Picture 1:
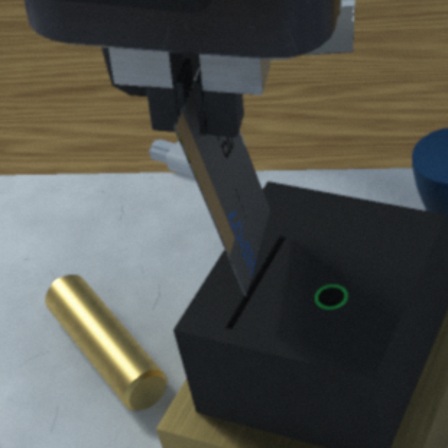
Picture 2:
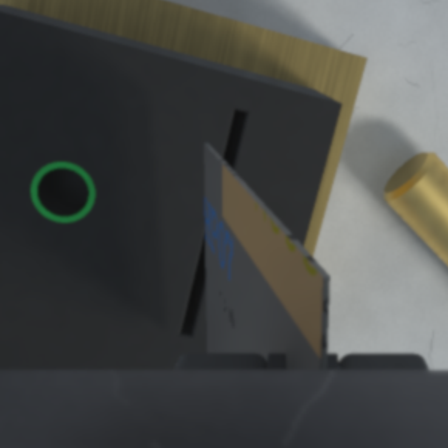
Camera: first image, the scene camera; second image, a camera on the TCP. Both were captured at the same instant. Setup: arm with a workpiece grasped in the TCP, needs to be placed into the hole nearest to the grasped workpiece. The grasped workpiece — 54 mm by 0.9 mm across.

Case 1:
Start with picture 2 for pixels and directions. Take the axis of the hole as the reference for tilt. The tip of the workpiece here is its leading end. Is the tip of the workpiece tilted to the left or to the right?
The tip is tilted to the left.
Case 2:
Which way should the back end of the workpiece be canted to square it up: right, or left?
It should be canted left.
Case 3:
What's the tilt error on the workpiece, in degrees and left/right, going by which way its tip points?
10° left
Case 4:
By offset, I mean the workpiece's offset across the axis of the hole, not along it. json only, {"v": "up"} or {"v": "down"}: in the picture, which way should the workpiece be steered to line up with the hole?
{"v": "up"}
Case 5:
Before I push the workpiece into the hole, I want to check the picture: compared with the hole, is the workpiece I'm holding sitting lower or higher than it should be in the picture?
lower
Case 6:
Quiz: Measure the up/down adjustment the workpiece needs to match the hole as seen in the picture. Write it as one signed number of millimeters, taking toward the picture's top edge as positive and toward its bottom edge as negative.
+5.5 mm
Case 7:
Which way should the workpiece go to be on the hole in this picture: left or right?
right
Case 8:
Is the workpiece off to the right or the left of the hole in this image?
The left
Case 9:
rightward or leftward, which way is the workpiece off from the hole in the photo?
leftward
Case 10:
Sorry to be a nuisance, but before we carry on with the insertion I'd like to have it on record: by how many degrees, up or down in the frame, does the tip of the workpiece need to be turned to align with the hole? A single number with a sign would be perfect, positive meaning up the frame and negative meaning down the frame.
-3°
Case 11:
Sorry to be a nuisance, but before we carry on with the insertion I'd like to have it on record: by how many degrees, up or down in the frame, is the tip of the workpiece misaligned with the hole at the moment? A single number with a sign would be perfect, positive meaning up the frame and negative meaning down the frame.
+3°
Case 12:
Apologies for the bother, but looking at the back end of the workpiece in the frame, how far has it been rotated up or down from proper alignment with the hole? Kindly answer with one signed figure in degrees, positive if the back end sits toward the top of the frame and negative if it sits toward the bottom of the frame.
-3°
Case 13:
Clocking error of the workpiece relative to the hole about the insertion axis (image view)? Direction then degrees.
CCW 14 deg
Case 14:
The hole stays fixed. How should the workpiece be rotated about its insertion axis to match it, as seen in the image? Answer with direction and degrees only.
clockwise 14 degrees
